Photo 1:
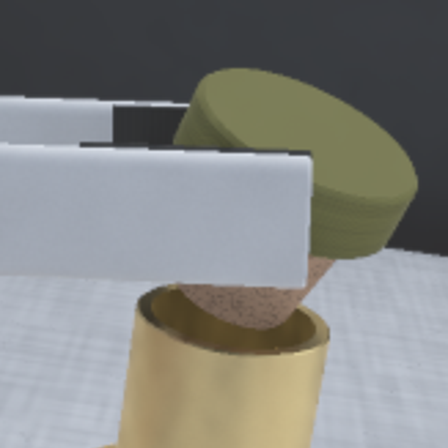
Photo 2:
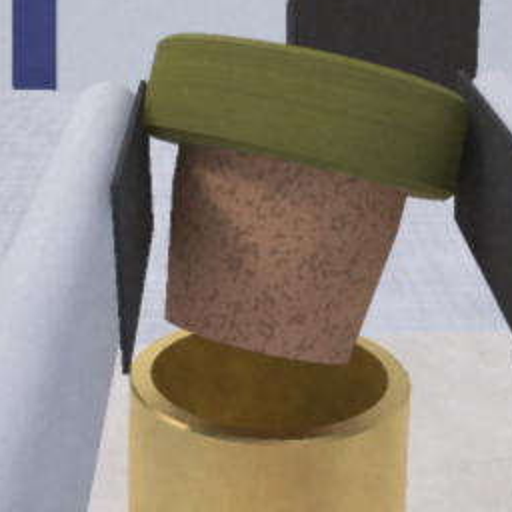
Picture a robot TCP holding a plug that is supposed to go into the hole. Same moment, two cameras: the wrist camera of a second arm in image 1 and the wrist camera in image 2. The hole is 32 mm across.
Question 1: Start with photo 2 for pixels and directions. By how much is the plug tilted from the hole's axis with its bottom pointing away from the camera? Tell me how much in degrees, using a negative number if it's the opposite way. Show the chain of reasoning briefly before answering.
If it were straight, the plug would be seen about 67° from end-on
It's seen about 83° from end-on
Its upper end leans 83 - 67 = 16° further from the camera, so its bottom points nearer to the camera
Final answer: -16

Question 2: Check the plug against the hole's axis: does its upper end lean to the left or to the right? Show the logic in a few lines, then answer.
Bottom at (256, 338)
30 mm back along its center line: (303, 117)
If it were straight, that would be at (261, 116)
The difference has a component of 42.8 px to the right
At about 7.53 px/mm, that's 42.8 / 7.53 = 5.7 mm
Its upper end leans asin(5.7 / 30) = 11° that way, so its bottom points to the left
Final answer: Right
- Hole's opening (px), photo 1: (233, 316)
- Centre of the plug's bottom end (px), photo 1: (230, 286)
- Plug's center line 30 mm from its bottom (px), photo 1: (295, 159)
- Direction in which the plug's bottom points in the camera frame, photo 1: [-0.39, 0.80, 0.47]
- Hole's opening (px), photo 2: (269, 370)
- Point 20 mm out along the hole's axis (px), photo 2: (272, 227)
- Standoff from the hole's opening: 5.2 mm
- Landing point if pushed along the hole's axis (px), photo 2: (255, 375)
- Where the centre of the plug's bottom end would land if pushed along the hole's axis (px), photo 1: (226, 311)

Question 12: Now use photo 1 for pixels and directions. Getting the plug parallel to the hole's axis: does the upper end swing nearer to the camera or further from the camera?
Further
